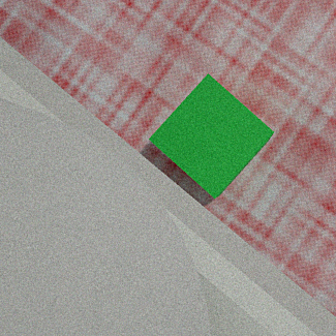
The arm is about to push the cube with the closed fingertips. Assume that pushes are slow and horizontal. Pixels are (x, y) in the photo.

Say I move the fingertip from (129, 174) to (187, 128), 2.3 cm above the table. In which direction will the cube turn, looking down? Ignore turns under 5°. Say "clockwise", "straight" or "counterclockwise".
clockwise
